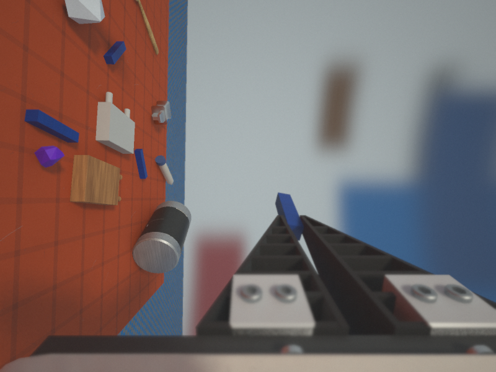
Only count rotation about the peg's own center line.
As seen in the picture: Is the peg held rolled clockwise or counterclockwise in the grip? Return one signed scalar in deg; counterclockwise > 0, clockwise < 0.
-10
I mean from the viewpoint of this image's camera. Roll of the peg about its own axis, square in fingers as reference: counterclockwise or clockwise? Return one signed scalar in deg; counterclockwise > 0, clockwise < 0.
-10
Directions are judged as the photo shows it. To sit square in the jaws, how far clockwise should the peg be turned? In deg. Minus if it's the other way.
-10
